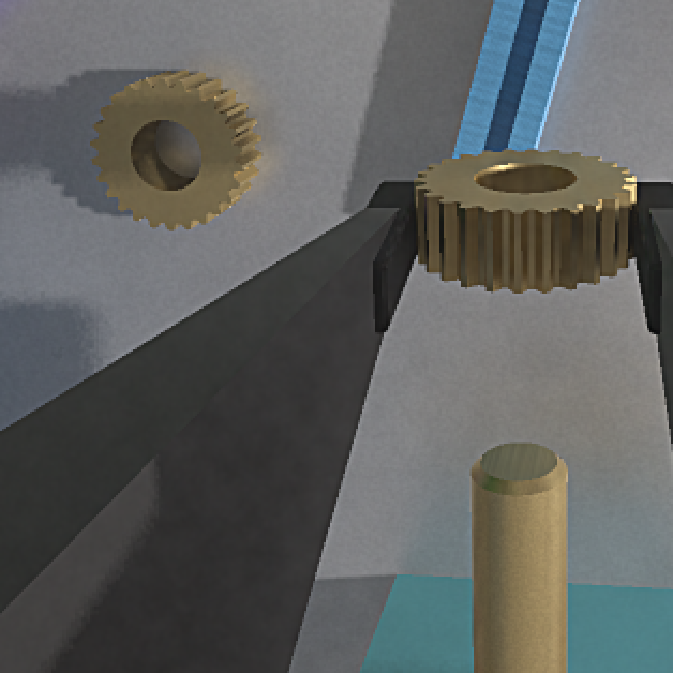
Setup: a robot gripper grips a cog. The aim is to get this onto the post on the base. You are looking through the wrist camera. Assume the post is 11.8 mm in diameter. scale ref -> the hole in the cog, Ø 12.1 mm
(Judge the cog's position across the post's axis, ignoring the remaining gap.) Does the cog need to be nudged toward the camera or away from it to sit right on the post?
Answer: Toward it
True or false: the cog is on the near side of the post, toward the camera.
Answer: False
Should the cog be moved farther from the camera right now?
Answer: No
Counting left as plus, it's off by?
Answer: -0.9 mm
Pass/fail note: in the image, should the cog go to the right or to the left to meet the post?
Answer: To the left
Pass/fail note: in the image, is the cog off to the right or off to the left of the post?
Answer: Off to the right
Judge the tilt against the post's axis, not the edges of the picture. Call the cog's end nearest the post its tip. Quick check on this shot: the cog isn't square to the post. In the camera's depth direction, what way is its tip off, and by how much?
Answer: Away from the camera, 2.4°
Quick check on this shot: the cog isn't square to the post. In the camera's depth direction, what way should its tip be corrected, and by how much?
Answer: Toward the camera, 2.4°
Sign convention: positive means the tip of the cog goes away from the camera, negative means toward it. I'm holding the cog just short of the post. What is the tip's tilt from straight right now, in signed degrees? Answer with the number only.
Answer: 2.4
